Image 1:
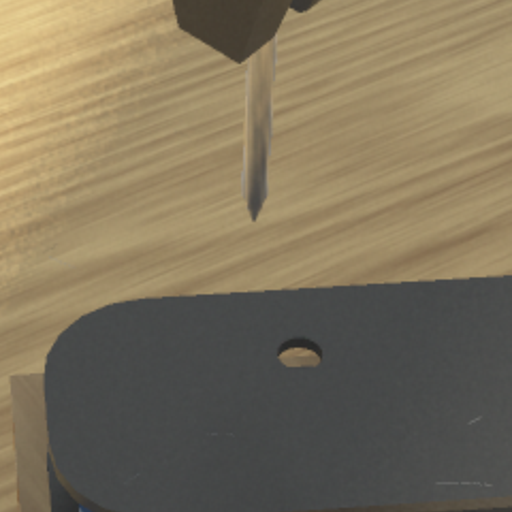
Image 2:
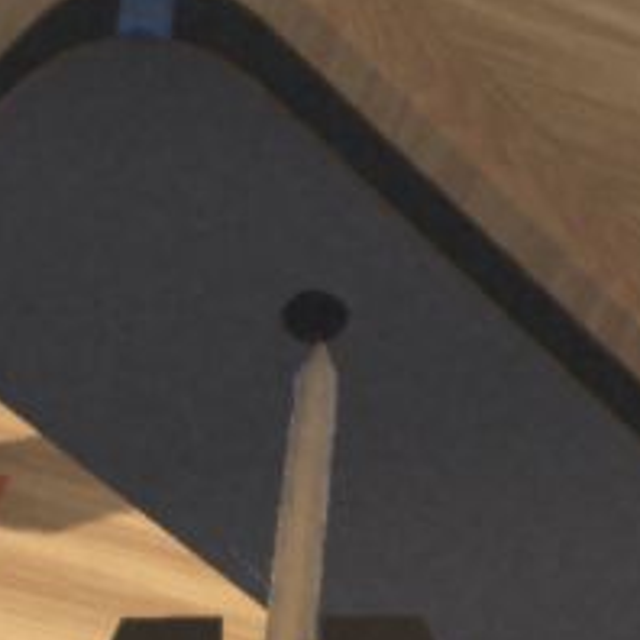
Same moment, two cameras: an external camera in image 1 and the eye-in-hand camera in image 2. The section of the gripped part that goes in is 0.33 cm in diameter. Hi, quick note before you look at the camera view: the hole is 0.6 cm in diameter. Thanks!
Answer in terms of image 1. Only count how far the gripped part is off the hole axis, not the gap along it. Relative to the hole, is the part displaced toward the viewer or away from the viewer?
Away from the viewer

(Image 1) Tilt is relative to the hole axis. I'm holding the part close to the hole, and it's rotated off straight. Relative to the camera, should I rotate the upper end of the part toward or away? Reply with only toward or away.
away
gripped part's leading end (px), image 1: (253, 220)
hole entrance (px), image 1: (300, 352)
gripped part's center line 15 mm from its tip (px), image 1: (257, 133)
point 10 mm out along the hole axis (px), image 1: (305, 296)
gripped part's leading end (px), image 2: (321, 344)
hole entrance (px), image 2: (314, 319)
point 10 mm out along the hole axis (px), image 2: (317, 379)
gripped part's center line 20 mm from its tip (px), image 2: (303, 505)
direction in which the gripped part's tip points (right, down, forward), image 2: [0.08, -0.57, 0.82]
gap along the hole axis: 18 mm
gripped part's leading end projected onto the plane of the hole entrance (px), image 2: (316, 235)
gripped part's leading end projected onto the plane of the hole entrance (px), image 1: (247, 323)

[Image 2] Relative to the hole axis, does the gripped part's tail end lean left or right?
left
